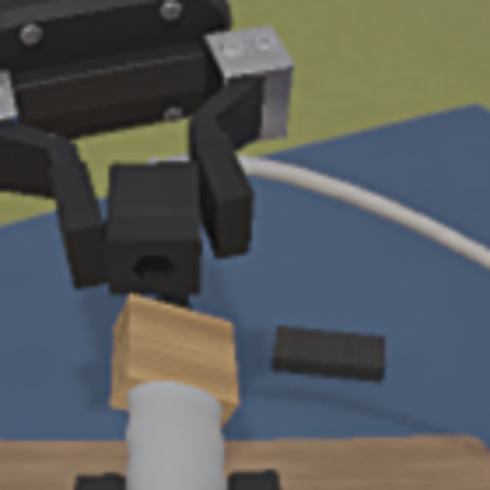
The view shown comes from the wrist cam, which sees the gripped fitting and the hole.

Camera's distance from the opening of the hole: 17.8 cm
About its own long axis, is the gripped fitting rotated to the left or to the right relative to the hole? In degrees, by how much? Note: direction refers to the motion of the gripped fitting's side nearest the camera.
Can't tell exactly from this view: probably between 18° right and 50° right. I'd look again from closer, or from another side.
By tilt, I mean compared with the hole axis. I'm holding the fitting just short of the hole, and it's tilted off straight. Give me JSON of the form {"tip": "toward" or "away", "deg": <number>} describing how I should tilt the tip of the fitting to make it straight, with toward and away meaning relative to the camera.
{"tip": "toward", "deg": 10}
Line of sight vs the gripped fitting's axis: 43°
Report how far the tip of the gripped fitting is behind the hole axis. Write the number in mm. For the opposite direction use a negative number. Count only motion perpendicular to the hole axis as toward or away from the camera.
0.8
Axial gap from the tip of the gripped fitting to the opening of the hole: 8.6 mm
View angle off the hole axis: 51°
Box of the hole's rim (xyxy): [132, 255, 176, 281]
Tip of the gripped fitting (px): (172,304)
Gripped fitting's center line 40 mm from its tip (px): (176,468)
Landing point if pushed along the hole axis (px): (172,271)
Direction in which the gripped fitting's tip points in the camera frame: [-0.02, -0.68, 0.74]
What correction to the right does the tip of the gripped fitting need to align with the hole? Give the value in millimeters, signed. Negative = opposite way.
-3.7
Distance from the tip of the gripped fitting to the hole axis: 3.8 mm
